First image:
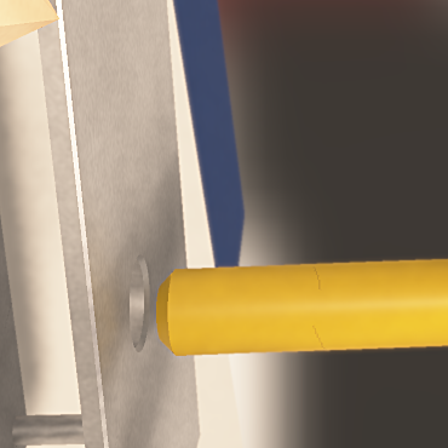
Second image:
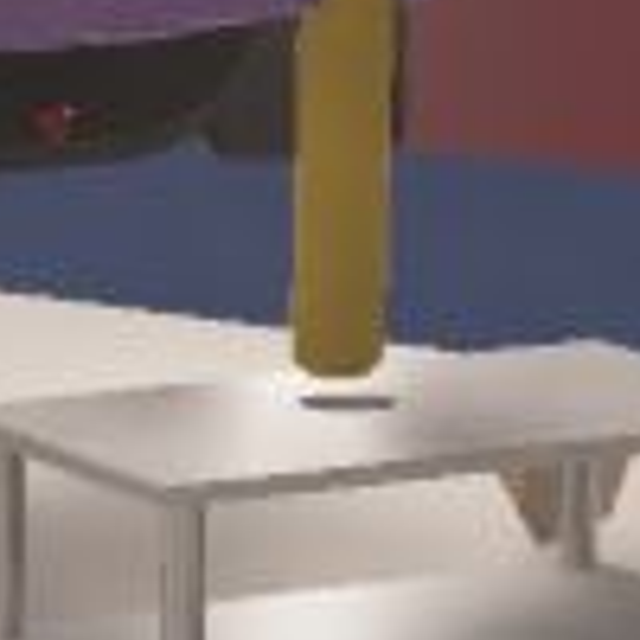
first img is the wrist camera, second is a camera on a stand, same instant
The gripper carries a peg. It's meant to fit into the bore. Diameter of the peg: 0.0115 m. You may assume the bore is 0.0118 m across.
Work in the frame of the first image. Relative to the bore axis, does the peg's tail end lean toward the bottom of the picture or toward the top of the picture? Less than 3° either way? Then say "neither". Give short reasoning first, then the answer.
Tip at [162, 312]
30 mm back along its center line: [386, 304]
If it were straight, that would be at [386, 308]
The difference has a component of 3.8 px toward the top of the picture
At about 7.53 px/mm, that's 3.8 / 7.53 = 0.5 mm
Its tail end leans asin(0.5 / 30) = 1° that way, so its tip points toward the bottom of the picture
=> neither
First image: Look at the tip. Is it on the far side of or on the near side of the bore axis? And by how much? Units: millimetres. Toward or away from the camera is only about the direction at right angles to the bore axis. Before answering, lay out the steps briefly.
The first image: tip at [162, 312], bore at [140, 303]
The second image: tip at [336, 375], bore at [347, 402]
Let g be the gap along the axis, d the offset away from the first image's camera, and s the offset downward in the first image
s ≈ 1.3 mm
In the first image it looks 2.9 mm out along the axis: 0.98 g + 0.2 d = 2.9
In the second image it looks 3.4 mm out along the axis: 0.98 g - 0.18 d - 0.01 s = 3.4
Solving: g = 3.2 mm, d = -1.3 mm
=> near side, 1.3 mm
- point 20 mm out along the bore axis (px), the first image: [288, 300]
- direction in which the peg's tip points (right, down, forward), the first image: [-1.00, 0.03, -0.02]
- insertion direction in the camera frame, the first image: [-1.00, 0.01, -0.04]
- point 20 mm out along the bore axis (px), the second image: [349, 244]
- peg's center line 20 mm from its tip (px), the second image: [341, 217]
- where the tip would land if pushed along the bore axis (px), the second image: [336, 400]
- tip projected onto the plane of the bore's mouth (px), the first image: [137, 313]
